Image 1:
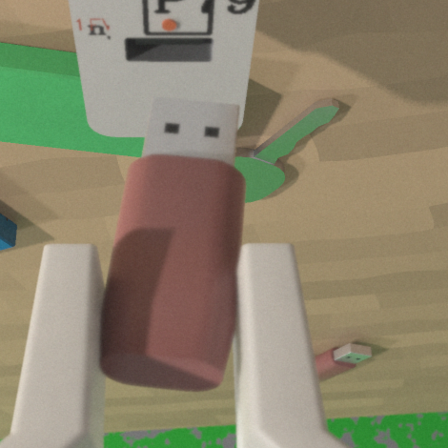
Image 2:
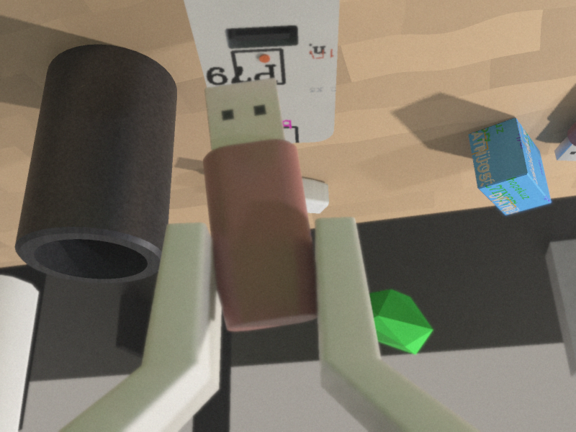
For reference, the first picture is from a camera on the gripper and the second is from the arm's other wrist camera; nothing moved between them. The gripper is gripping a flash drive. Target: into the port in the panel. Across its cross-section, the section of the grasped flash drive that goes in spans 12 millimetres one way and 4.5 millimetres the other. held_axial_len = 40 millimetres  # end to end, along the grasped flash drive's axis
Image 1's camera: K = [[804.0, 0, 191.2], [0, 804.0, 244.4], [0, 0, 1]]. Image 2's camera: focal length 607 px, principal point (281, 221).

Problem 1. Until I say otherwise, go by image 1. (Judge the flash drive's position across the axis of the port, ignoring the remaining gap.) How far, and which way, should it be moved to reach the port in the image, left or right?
4 mm left
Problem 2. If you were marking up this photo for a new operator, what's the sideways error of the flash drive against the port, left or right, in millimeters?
Right, 4 mm
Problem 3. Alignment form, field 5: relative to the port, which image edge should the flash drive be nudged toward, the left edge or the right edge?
Left edge
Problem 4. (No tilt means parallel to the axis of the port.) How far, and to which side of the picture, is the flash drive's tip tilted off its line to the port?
6° to the right
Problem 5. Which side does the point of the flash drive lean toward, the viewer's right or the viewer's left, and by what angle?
The viewer's right, 6°
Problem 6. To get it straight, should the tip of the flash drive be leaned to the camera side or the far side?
Lean it 8° to the camera side.
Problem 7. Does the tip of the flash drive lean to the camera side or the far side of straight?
It leans to the far side, by 8°.
